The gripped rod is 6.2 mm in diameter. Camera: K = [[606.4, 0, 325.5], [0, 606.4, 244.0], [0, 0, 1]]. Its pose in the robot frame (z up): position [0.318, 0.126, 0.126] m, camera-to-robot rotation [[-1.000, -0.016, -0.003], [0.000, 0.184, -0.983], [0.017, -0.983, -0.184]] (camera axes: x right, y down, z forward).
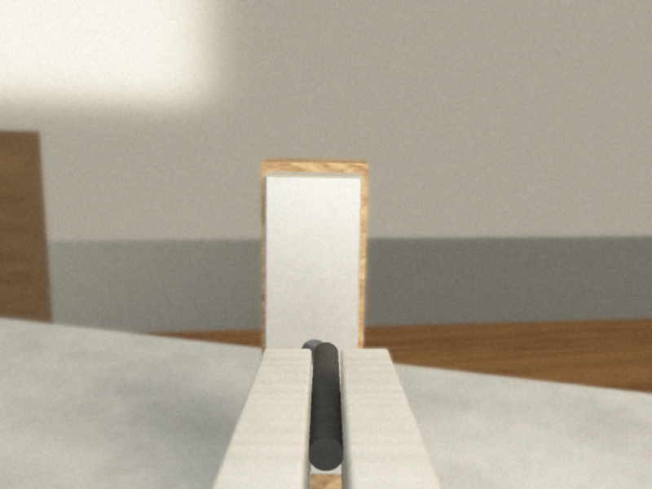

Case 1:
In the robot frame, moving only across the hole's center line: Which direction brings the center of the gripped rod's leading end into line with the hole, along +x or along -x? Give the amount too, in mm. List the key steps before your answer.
Move right ≈ -3.0 mm, along [-1.00, 0.00, -0.01]
Move farther from the camera ≈ 3.1 mm, along [0.01, 0.00, -1.00]
x: -3.0 × -1.0 + 3.1 × 0.01 = 3.0 mm
=> +x, 3.0 mm
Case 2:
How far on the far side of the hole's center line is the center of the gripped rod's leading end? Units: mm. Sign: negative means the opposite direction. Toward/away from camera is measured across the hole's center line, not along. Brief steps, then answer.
Tip at (325, 353), hole at (314, 352)
Gap along the axis ≈ 9.2 mm
Pushed straight in, it lands at (325, 341)
Its miss has a component of 11.0 px closer to the camera
Scale that way ≈ 3.57 px/mm
Offset = 11.0 / 3.57 = 3.1 mm
=> -3.1
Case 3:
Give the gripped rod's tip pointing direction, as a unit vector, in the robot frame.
[0.00, -1.00, 0.00]
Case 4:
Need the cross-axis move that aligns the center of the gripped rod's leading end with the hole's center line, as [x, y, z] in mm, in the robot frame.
[3.0, 0.0, -3.0]
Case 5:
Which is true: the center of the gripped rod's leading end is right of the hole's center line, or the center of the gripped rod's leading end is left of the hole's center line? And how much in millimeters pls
right, 3.0 mm
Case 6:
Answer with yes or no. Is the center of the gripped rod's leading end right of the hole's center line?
yes
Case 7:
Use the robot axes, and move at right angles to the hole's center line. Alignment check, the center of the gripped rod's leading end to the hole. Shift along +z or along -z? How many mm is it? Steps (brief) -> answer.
Move right ≈ -3.0 mm, along [-1.00, 0.00, -0.01]
Move farther from the camera ≈ 3.1 mm, along [0.01, 0.00, -1.00]
z: -3.0 × -0.01 + 3.1 × -1.0 = -3.1 mm
=> -z, 3.1 mm
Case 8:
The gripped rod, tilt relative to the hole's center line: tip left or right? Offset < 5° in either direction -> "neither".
neither
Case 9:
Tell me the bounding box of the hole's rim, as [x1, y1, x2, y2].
[301, 339, 327, 364]
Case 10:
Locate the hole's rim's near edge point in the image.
(314, 339)
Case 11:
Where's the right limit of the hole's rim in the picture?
(327, 352)
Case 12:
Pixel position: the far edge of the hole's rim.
(314, 364)
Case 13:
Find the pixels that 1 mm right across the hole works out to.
3.7
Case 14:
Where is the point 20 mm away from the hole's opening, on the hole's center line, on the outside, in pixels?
(312, 382)
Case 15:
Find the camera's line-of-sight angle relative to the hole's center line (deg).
21°
